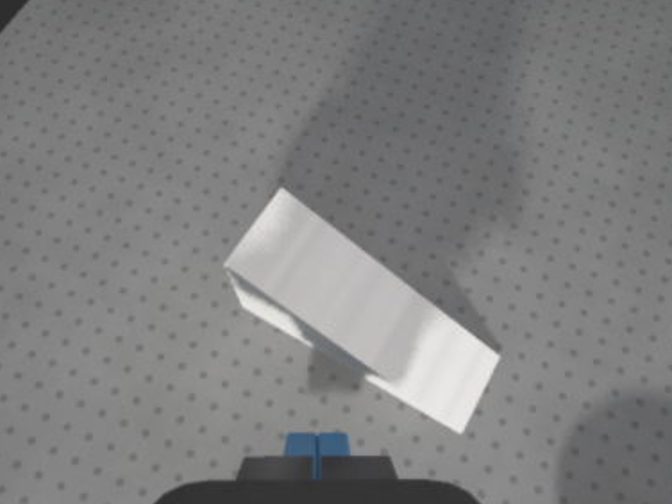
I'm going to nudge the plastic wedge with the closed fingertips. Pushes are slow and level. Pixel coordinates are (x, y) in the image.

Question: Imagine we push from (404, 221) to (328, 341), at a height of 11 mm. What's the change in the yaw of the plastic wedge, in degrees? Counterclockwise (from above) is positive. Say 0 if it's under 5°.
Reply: -37
